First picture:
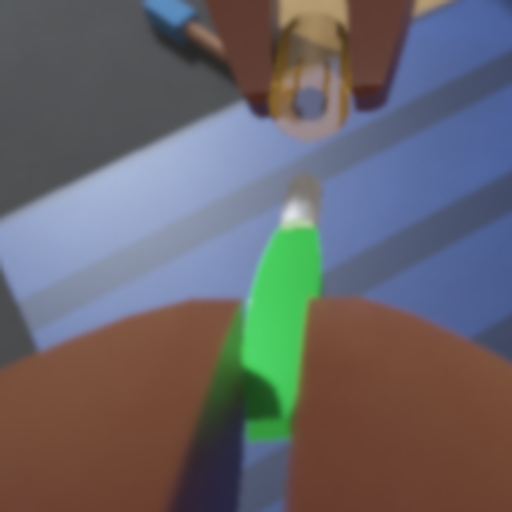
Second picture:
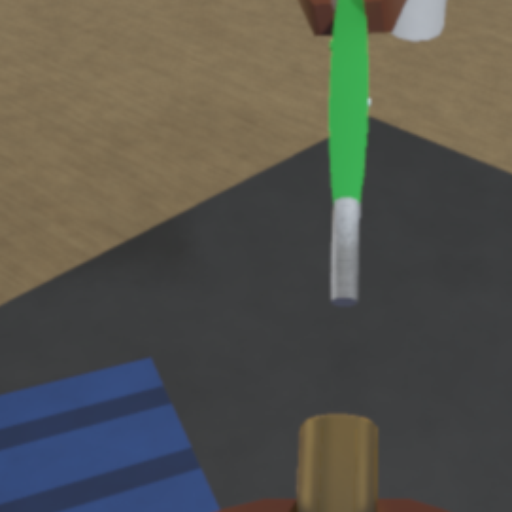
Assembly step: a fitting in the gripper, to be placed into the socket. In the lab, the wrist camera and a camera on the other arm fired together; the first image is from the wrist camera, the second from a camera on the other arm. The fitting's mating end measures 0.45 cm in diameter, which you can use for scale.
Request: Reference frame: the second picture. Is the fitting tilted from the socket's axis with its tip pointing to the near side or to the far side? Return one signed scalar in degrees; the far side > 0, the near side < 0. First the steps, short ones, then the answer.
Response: Tip at (344, 301)
50 mm back along its center line: (350, 47)
If it were straight, that would be at (350, 67)
The difference has a component of 20.8 px to the near side
At about 3.56 px/mm, that's 20.8 / 3.56 = 5.8 mm
Its tail end leans asin(5.8 / 50) = 7° that way, so its tip points to the far side
Answer: 7
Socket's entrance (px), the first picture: (309, 104)
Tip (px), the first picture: (304, 190)
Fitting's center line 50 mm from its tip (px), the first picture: (280, 350)
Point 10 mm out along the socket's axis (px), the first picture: (306, 131)
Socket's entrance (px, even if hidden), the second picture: (339, 427)
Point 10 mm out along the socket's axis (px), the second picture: (340, 364)
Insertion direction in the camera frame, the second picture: [0.00, 0.84, -0.54]
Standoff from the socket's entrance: 22.2 mm
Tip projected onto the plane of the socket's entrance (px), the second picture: (340, 434)
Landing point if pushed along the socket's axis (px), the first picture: (310, 124)
